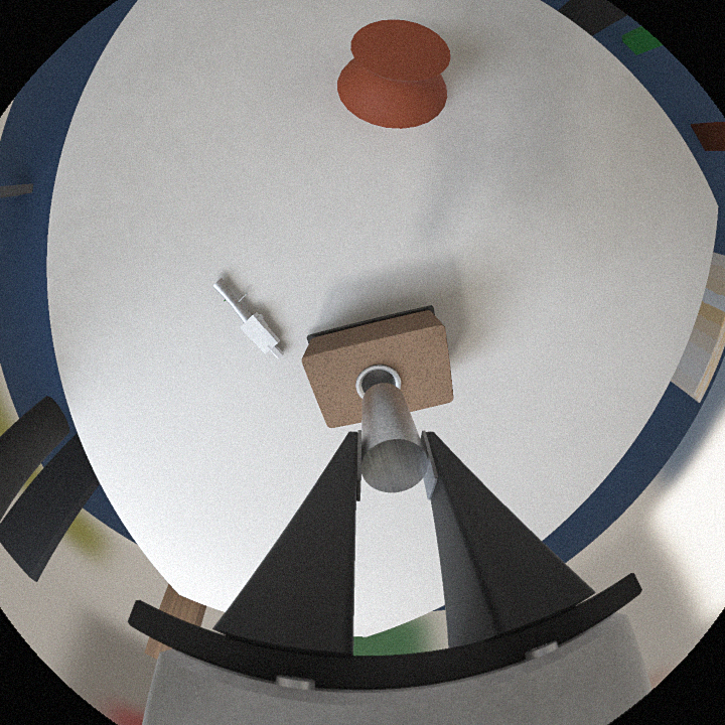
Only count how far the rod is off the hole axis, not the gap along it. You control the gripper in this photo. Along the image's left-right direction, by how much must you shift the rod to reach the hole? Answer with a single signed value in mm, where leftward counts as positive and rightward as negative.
+1 mm
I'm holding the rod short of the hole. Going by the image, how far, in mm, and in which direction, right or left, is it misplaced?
1 mm, right
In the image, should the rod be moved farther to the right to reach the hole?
No
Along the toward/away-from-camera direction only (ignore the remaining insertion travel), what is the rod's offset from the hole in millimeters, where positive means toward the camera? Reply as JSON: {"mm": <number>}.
{"mm": 9}
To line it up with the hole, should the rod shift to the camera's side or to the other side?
the other side
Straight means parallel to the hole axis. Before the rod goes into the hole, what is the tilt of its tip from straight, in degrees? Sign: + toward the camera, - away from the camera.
-11°
